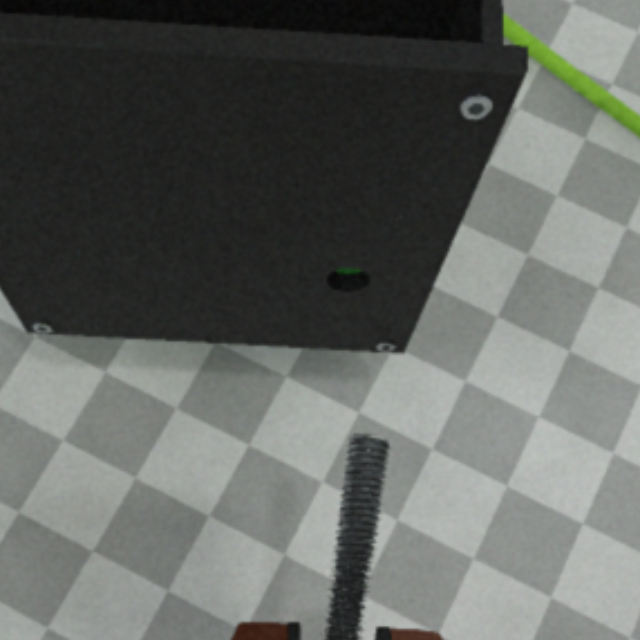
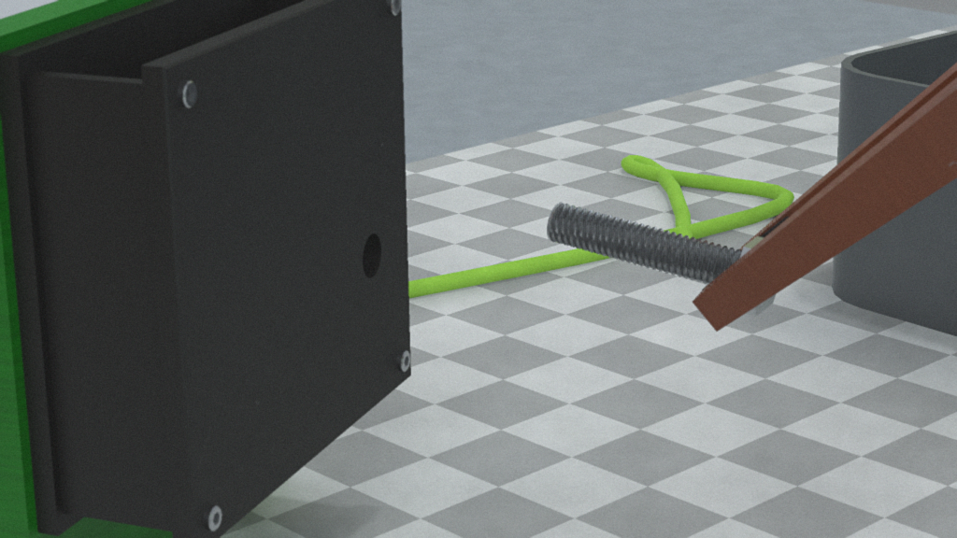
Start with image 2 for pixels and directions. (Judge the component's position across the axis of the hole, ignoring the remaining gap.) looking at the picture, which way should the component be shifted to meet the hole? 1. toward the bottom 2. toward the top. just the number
1
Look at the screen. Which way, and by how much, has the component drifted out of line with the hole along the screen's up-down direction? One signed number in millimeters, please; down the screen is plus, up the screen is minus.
-10.3 mm
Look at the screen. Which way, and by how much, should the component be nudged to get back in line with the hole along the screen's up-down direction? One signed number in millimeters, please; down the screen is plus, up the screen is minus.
+10.3 mm
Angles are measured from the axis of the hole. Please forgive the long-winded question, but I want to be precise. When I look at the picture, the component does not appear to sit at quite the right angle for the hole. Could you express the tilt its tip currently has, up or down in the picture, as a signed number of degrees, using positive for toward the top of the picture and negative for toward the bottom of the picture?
+8.9°
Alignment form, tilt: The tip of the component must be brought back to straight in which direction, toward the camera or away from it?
The tip must be brought back 3.1° toward the camera.
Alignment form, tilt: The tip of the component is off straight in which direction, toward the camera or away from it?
The tip is off straight by 3.1° away from the camera.
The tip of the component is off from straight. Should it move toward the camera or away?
toward
